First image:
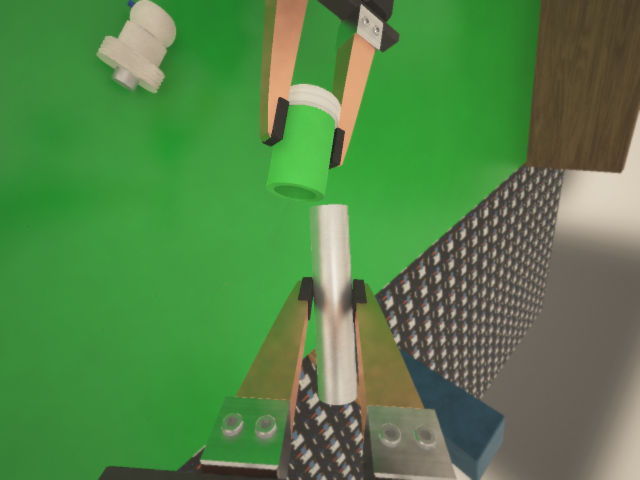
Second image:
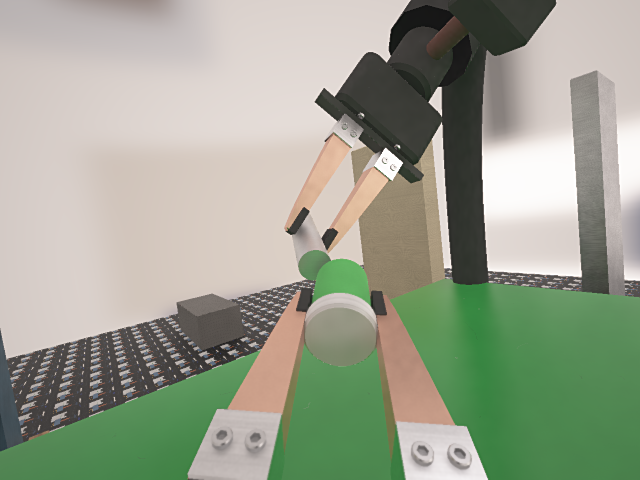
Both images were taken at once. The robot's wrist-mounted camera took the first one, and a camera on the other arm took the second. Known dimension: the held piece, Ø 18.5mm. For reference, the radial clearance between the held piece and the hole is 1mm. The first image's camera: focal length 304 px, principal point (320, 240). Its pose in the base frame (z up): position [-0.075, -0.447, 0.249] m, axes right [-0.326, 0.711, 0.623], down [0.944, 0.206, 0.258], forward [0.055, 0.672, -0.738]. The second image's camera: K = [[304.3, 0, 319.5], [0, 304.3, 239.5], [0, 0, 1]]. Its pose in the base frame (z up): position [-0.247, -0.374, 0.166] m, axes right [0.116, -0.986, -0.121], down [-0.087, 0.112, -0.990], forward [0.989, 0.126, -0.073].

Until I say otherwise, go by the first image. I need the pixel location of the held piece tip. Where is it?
(328, 207)
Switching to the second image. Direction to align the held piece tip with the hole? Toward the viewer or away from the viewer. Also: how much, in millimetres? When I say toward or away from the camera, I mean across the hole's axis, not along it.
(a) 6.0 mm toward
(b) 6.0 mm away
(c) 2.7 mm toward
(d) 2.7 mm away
b
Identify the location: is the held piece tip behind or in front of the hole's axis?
In front
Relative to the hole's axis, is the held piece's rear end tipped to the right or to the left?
Left
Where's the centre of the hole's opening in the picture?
(341, 282)
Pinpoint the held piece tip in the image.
(315, 265)
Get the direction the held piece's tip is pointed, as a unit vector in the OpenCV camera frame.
[0.15, 0.36, -0.92]
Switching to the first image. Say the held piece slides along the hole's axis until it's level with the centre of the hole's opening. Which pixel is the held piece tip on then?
(329, 199)
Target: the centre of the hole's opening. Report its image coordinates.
(295, 193)
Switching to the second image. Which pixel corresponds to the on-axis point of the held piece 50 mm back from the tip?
(305, 234)
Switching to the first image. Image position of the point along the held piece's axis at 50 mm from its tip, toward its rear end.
(333, 311)
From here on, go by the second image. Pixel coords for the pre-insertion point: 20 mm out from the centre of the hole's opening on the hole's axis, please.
(342, 266)
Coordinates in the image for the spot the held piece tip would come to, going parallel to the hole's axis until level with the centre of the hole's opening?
(314, 268)
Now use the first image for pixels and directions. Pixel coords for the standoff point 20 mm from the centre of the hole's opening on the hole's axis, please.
(288, 234)
